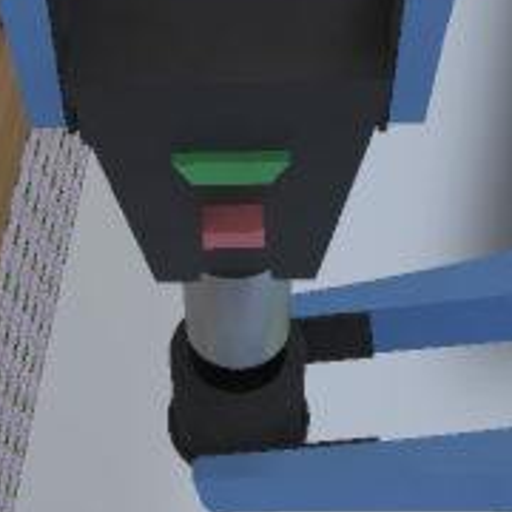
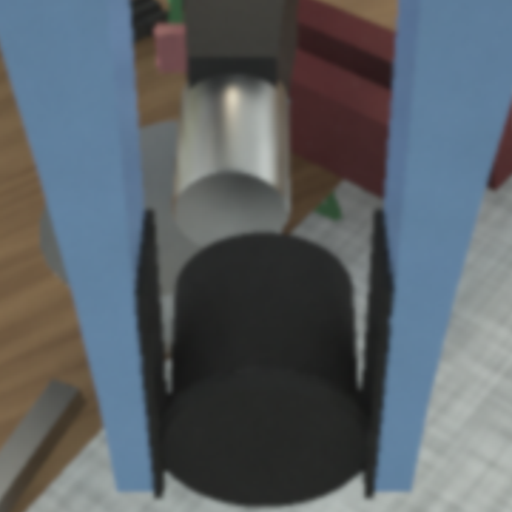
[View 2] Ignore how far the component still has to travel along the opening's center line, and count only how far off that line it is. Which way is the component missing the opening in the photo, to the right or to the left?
It's missing it to the left.
